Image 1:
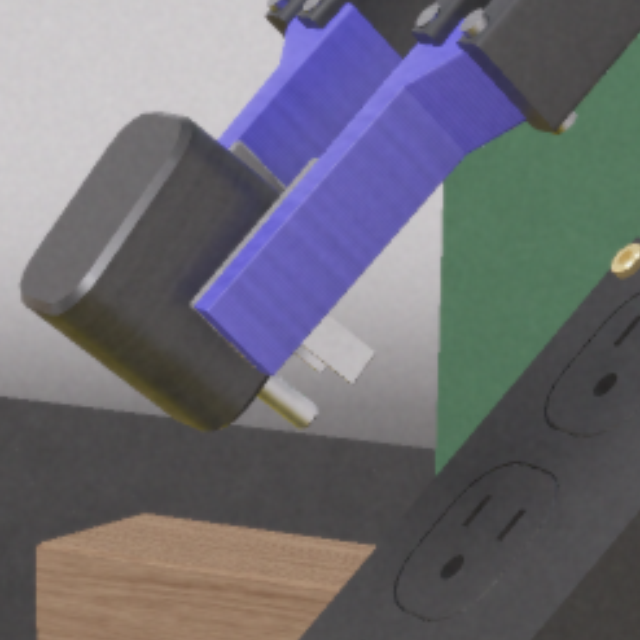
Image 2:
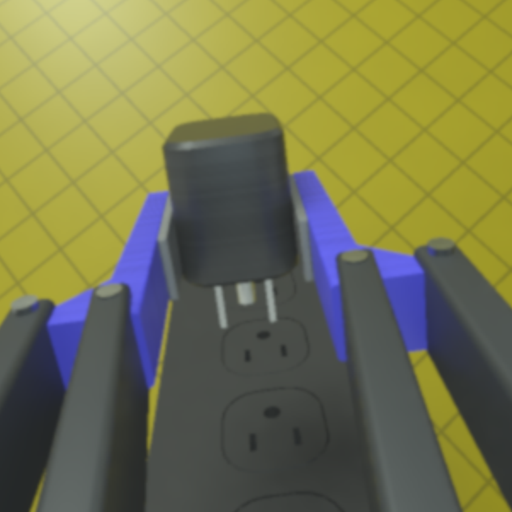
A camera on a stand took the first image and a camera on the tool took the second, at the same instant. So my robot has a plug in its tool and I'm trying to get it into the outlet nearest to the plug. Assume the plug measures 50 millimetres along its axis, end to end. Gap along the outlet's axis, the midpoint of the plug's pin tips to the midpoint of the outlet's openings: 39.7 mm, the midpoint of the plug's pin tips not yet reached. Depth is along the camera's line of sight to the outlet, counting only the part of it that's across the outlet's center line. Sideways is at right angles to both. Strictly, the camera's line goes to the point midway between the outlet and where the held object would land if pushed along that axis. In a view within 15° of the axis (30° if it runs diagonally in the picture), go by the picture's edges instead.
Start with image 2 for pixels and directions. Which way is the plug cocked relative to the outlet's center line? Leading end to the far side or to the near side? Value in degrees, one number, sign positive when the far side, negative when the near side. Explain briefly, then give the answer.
If it were straight, the plug would be seen about 58° from end-on
It's seen about 64° from end-on
Its tail end leans 64 - 58 = 6° to the far side, so its leading end points to the near side
Final answer: -6
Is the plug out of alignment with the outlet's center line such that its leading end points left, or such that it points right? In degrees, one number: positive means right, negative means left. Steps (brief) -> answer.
Leading end at x=248, y=311
50 mm back along its center line: x=223, y=127
If it were straight, that would be at x=219, y=132
The difference has a component of 3.7 px right
At about 4.08 px/mm, that's 3.7 / 4.08 = 0.9 mm
Its tail end leans asin(0.9 / 50) = 1° that way, so its leading end points left
Final answer: -1
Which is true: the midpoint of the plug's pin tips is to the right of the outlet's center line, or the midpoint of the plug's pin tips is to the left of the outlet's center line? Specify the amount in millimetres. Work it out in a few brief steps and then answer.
Leading end at x=248, y=311, outlet at x=273, y=426
Gap along the axis ≈ 39.7 mm
Pushed straight in, it lands at x=266, y=428
Its miss has a component of 7.3 px left
Scale that way ≈ 3.42 px/mm
Offset = 7.3 / 3.42 = 2.1 mm
Final answer: Left, 2.1 mm
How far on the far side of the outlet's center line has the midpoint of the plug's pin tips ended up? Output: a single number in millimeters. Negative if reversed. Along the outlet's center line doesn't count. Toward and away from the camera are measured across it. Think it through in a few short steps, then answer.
Image 2: leading end at x=248, y=311, outlet at x=273, y=426
Image 1: leading end at x=329, y=389, outlet at x=474, y=540
Let g be the gap along the axis, d the offset away from image 2's camera, and s the offset to the right in image 2
s ≈ -2.1 mm
In image 2 it looks 29.3 mm out along the axis: 0.75 g + 0.67 d + 0.01 s = 29.3
In image 1 it looks -0.9 mm across the axis (down is positive): 0.98 d + 0.22 s = -0.9
Solving: g = 39.5 mm, d = -0.4 mm
Final answer: -0.4
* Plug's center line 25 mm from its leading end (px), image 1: x=217, y=300
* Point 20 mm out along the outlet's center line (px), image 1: x=399, y=465
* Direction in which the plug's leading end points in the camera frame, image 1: [0.73, 0.50, 0.46]
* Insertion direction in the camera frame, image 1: [0.66, 0.58, 0.47]
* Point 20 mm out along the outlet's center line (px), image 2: x=265, y=369
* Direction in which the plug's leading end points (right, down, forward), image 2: [0.13, 0.96, 0.25]
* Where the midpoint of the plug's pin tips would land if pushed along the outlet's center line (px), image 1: x=482, y=541
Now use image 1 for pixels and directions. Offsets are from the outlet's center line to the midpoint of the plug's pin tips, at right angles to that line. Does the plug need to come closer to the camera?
No.
